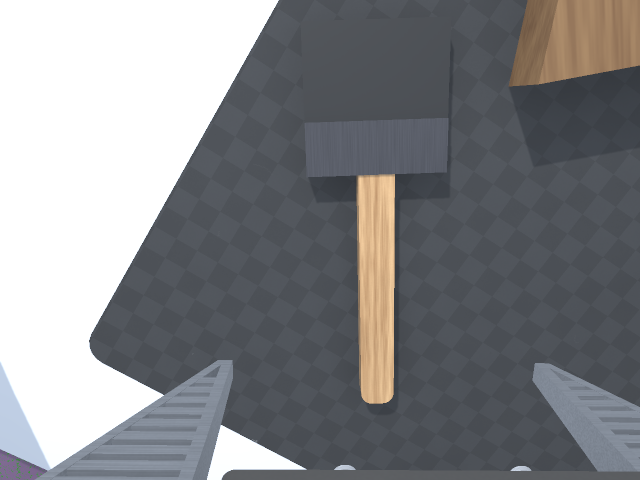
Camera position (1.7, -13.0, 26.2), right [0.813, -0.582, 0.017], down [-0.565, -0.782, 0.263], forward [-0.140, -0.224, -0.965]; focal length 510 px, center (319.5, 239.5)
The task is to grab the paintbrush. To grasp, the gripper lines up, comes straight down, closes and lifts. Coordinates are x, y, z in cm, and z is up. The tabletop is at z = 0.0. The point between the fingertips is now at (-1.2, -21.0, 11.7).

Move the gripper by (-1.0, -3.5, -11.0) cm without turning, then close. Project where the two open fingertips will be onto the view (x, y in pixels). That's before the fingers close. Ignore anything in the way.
(287, 322) and (463, 324)

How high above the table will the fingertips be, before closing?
0.7 cm

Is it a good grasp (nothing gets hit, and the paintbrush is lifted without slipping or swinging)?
Yes

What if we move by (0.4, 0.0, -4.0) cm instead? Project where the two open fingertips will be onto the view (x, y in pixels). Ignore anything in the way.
(255, 311) and (499, 314)

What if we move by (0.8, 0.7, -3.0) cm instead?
(250, 302) and (508, 305)
